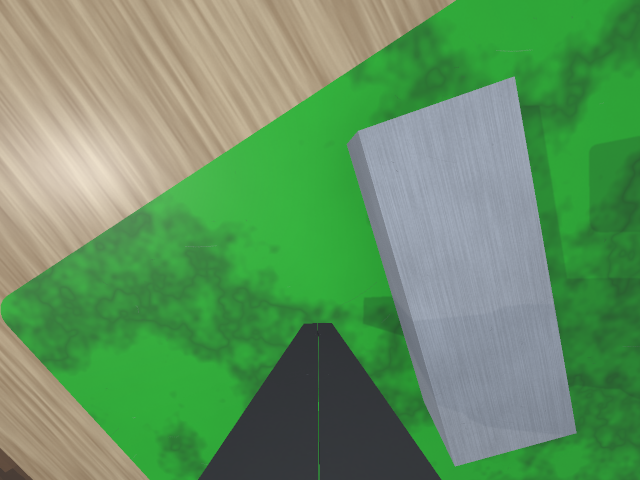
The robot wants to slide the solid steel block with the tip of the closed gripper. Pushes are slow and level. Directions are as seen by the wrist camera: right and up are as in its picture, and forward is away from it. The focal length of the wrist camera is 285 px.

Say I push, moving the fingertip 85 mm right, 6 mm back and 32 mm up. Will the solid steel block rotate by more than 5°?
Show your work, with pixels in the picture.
The push goes from (318, 337) to (522, 265).
In the picture, it goes mostly right.
The center of mass is at (457, 283). Projected to the push's height, it's at (471, 294).
The push's line passes above the center of mass.
Pushing right, above the center of mass, turns it clockwise.
Answer: Yes.
